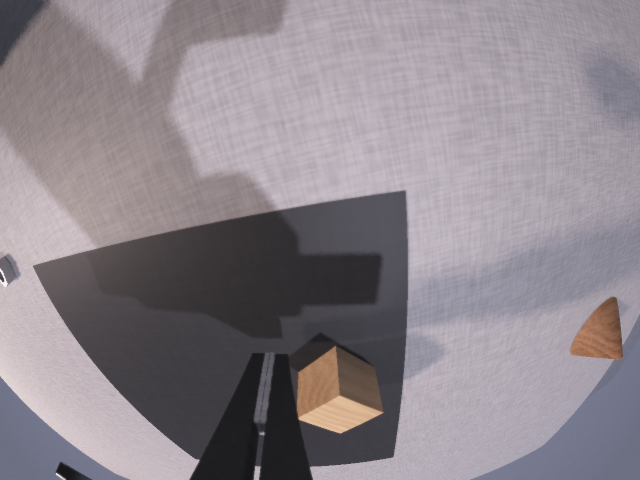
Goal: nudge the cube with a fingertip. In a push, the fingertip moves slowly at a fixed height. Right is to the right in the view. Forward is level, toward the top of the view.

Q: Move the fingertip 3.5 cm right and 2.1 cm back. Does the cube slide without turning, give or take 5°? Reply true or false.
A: false

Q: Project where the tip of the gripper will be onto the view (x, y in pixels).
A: (349, 386)

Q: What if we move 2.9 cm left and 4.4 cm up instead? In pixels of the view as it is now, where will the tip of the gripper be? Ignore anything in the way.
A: (180, 442)
